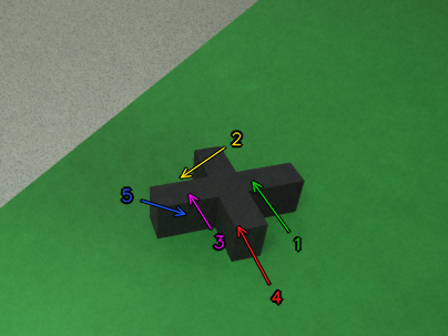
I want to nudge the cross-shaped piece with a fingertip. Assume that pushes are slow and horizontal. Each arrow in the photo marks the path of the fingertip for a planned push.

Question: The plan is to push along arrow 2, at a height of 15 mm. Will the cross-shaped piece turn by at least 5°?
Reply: Yes.
